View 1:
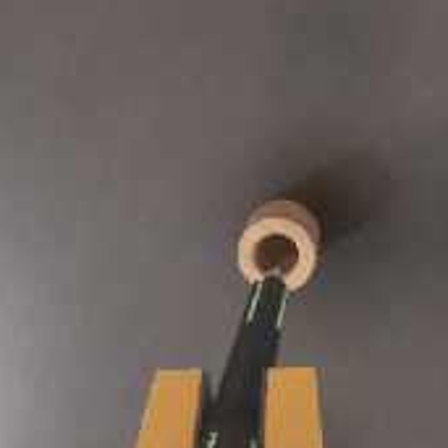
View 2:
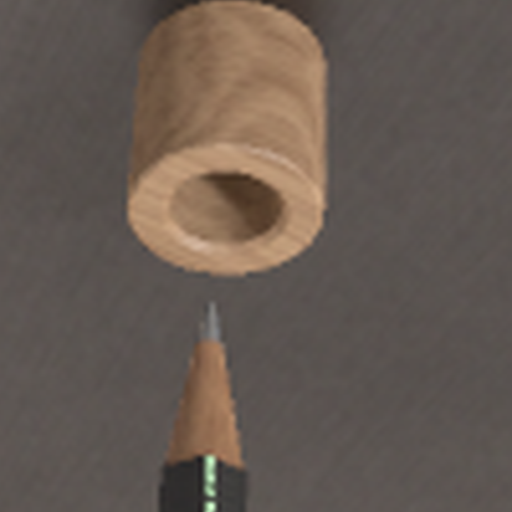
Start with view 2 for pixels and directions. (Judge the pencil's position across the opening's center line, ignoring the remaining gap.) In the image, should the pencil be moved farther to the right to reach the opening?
Yes
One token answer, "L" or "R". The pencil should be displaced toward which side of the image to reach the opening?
R
